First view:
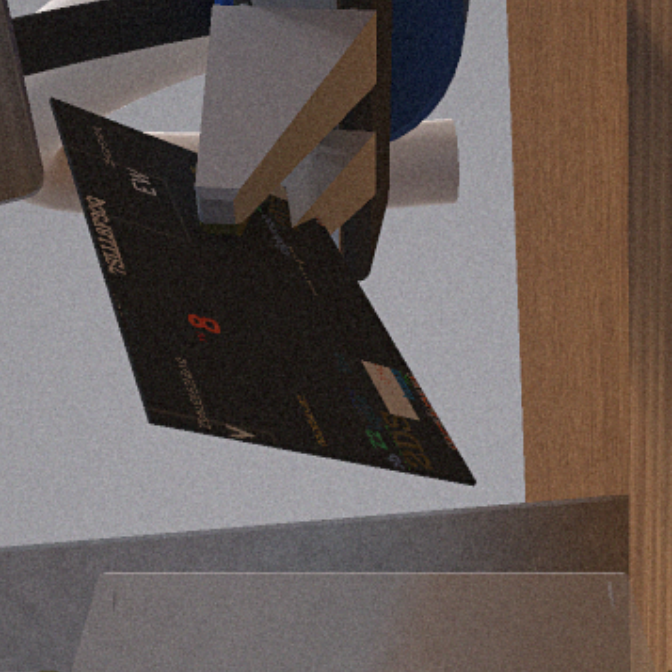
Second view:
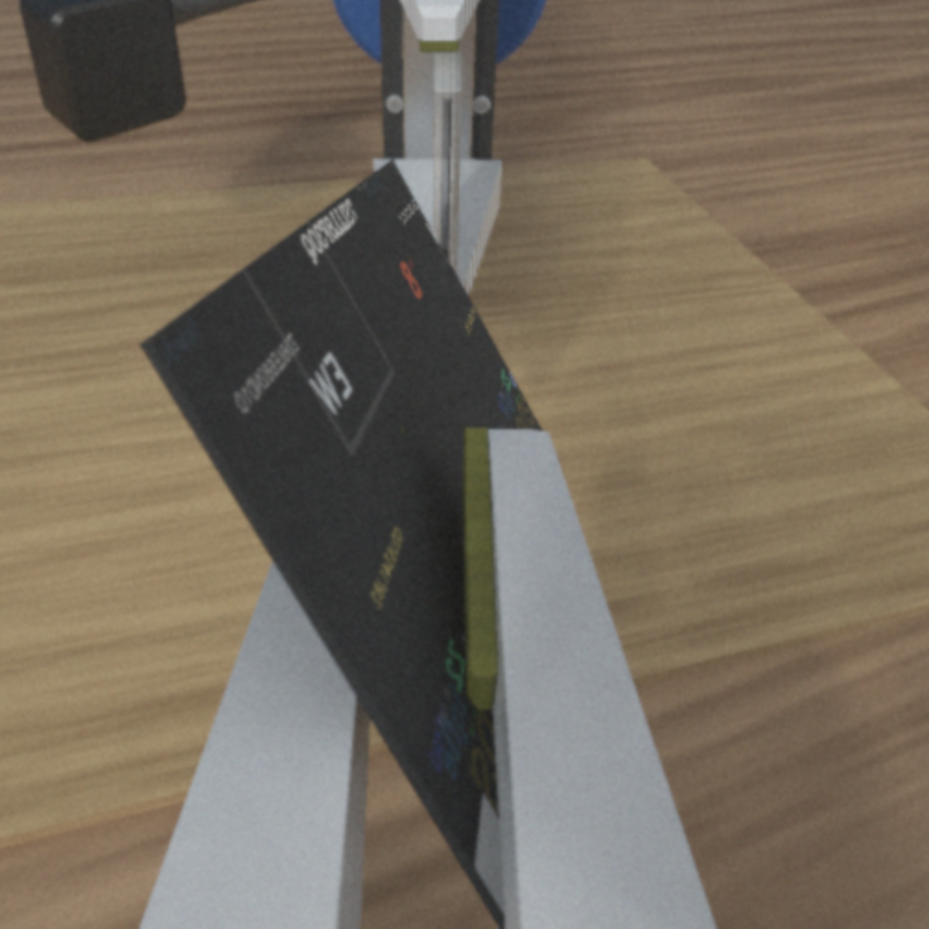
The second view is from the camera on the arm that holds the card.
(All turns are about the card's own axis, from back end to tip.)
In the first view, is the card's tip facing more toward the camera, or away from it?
Toward

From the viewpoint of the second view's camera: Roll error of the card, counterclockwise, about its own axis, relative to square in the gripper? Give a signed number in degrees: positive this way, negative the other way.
30
